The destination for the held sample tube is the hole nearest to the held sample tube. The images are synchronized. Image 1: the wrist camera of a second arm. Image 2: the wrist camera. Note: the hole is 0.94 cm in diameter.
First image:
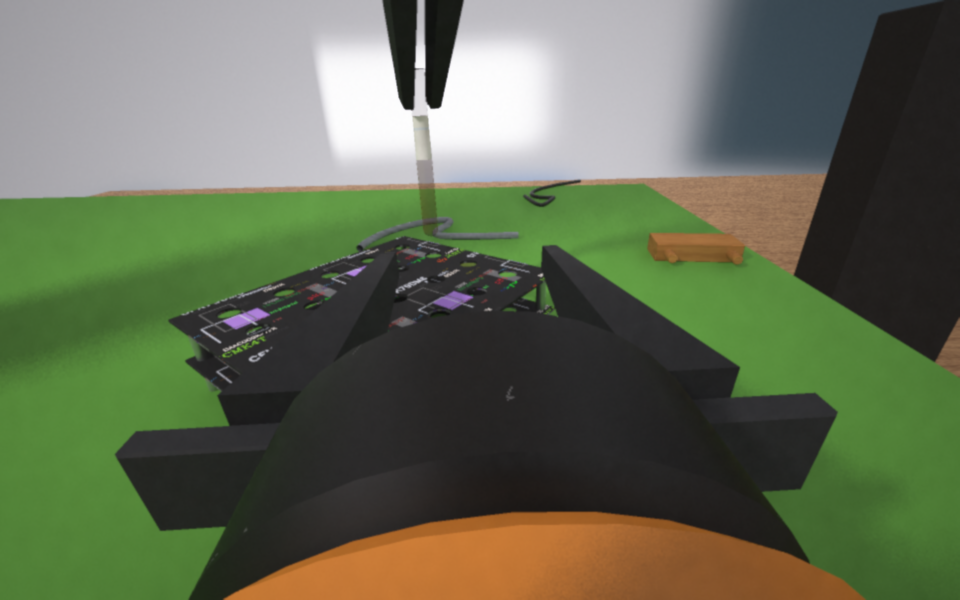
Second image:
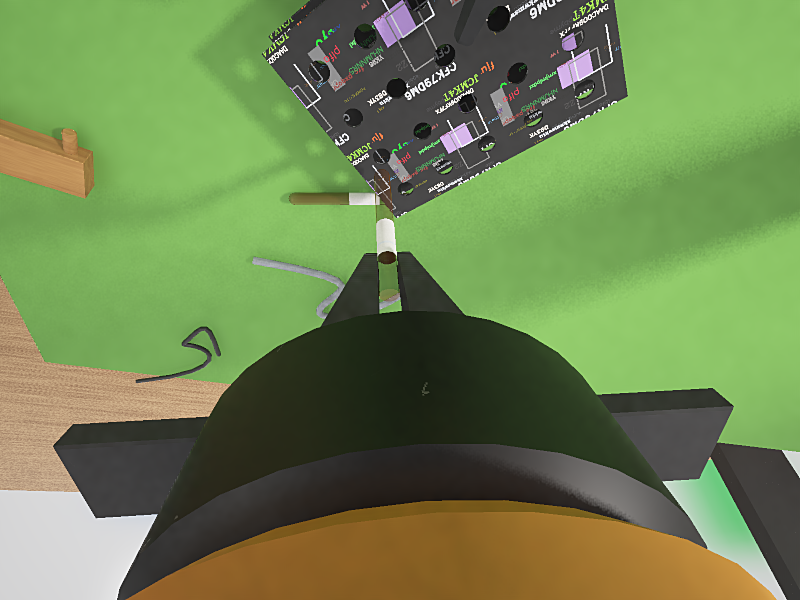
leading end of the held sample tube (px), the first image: (431, 235)
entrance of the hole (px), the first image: (433, 254)
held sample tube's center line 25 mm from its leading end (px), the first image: (426, 189)
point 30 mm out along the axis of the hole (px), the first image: (428, 200)
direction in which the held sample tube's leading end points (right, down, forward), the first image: [0.04, 0.90, 0.43]
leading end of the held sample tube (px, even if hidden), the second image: (381, 172)
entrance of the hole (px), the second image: (381, 156)
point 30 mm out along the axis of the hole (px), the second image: (383, 191)
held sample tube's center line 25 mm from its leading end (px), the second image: (383, 203)
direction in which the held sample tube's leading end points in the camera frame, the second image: [-0.06, -0.80, 0.60]
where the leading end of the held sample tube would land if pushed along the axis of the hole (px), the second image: (381, 161)
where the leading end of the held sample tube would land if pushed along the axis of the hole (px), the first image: (432, 252)

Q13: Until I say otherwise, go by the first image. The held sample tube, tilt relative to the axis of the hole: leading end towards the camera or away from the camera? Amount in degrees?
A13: towards, 1.0°

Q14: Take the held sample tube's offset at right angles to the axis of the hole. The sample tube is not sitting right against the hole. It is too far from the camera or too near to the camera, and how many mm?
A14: Too far from the camera, by 3.1 mm.

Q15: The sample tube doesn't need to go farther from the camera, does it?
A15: No, it doesn't.
